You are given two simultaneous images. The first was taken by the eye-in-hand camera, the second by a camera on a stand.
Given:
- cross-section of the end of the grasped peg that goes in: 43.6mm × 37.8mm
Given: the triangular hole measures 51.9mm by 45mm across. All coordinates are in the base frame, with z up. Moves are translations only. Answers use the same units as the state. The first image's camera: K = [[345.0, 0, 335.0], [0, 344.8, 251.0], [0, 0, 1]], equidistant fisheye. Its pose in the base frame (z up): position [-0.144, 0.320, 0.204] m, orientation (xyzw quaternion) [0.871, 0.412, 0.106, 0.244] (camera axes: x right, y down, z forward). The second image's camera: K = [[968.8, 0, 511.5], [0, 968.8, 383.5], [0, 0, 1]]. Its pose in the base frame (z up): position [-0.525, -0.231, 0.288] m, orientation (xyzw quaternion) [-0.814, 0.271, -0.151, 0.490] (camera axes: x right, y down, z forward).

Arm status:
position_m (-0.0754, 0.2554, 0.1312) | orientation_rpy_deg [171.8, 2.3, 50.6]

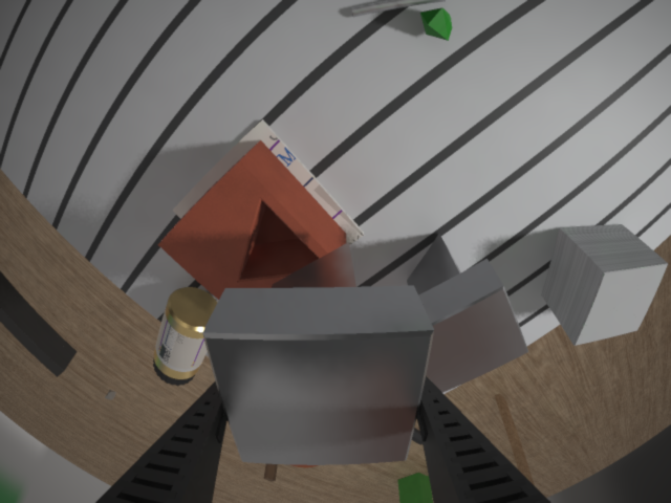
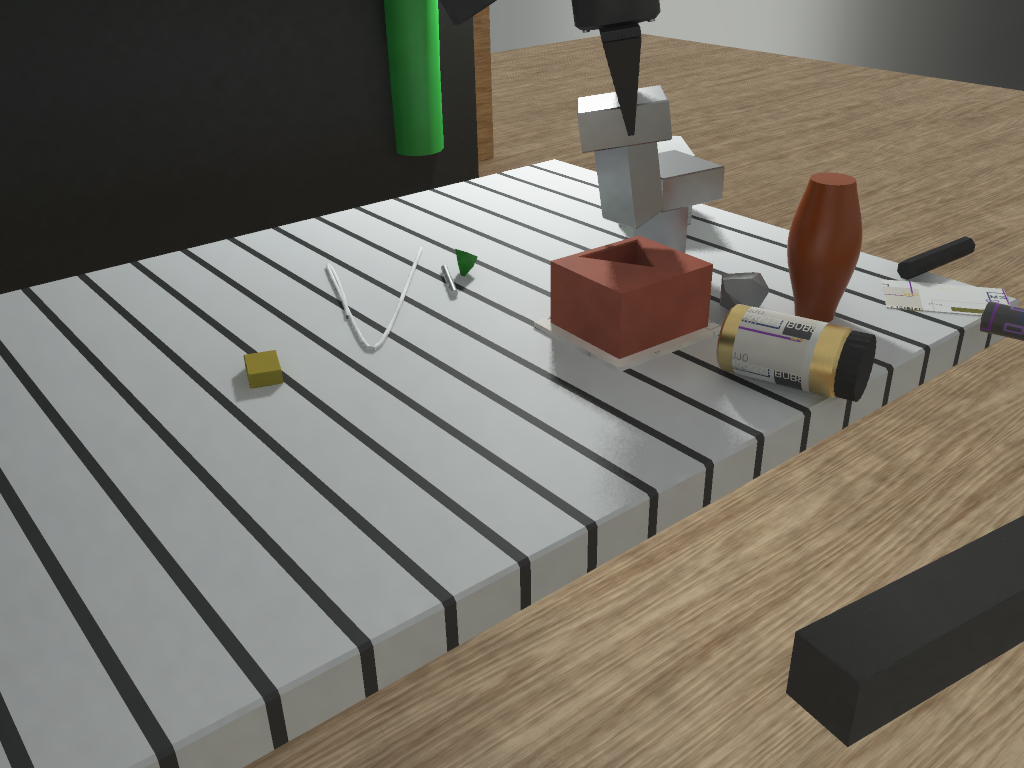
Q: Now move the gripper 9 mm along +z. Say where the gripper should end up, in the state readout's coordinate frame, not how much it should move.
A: (-0.0754, 0.2554, 0.1402)
